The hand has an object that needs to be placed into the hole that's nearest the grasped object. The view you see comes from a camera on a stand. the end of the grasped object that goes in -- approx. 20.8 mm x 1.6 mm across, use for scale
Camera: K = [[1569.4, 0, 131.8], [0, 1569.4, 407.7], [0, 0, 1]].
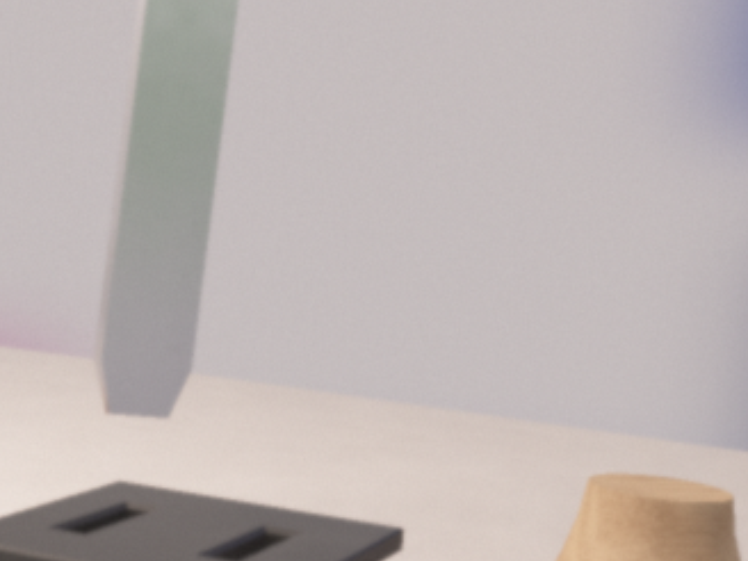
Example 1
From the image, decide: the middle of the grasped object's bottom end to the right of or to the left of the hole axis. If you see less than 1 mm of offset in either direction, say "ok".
Right
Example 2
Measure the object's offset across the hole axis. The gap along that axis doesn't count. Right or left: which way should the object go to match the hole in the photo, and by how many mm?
Left, 3.6 mm
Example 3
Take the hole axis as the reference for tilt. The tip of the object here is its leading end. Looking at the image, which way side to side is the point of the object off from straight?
Left
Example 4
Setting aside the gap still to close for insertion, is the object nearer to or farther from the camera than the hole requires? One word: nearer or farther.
farther
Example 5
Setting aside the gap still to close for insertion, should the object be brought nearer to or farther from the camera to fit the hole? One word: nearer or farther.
nearer
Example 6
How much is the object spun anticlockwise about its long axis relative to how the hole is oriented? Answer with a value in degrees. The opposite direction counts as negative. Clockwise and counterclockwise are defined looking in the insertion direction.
-17
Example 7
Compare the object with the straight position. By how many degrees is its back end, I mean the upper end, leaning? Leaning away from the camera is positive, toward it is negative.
+6°
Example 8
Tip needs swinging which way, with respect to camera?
Away from the camera.
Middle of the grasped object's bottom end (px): (137,416)
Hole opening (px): (107,517)
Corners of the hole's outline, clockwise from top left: (55,527), (128,502), (154,507), (83,532)
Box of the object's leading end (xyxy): [105, 413, 168, 418]
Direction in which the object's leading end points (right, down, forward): [-0.12, 0.99, 0.04]
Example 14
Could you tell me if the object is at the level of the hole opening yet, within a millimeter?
No
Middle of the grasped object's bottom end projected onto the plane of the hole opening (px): (130,515)
